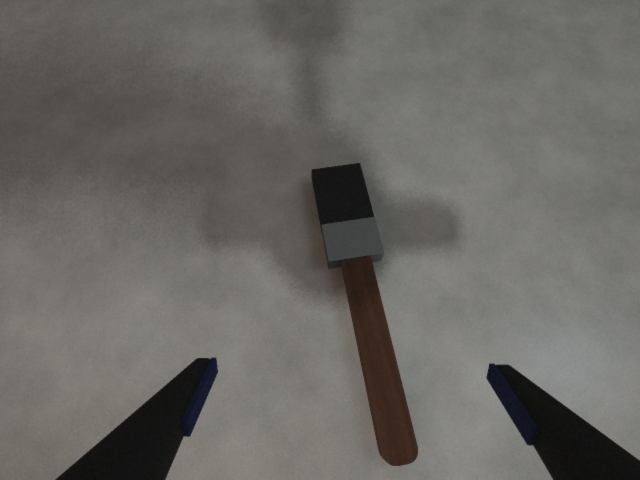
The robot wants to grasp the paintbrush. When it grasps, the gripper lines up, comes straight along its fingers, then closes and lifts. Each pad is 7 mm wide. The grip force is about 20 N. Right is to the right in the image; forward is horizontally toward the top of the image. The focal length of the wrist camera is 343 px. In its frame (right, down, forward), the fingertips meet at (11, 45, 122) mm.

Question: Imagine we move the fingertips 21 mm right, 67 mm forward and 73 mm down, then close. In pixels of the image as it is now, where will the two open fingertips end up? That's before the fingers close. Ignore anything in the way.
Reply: (296, 264) and (448, 267)

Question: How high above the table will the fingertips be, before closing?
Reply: 5 mm

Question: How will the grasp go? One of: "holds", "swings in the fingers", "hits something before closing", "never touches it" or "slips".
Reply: holds

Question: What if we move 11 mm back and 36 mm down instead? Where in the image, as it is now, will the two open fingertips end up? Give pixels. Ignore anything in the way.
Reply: (237, 400) and (456, 405)

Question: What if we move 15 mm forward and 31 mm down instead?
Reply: (240, 336) and (450, 340)
